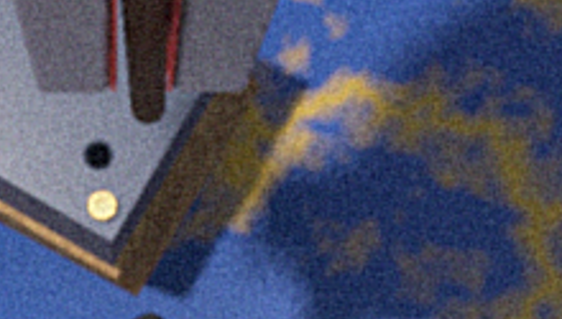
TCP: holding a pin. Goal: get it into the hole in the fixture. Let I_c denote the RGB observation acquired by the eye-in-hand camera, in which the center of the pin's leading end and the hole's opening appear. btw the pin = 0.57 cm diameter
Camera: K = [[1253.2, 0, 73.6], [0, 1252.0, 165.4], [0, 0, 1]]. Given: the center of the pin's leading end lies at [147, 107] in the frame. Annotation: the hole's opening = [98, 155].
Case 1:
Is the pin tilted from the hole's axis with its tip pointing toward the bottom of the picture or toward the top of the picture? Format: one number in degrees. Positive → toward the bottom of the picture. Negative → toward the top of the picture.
0
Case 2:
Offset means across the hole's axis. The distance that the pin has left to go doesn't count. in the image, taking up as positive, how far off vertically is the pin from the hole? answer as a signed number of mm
-6 mm
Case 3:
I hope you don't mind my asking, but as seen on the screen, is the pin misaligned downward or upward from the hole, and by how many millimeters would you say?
Downward, 6 mm
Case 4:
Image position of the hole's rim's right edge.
[112, 155]
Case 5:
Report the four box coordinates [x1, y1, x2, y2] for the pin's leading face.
[130, 90, 165, 124]
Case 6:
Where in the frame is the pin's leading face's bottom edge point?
[148, 124]
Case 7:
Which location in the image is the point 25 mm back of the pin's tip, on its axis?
[146, 66]
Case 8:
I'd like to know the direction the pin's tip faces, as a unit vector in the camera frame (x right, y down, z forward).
[0.07, 0.19, 0.98]
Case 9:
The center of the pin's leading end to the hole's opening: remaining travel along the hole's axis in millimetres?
Can't tell exactly when looking along the axis: probably 61 to 89 mm. A look from the side would help.
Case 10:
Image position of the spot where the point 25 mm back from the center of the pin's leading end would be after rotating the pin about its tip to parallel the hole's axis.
[152, 65]
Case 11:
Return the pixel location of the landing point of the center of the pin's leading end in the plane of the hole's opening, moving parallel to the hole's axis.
[140, 181]
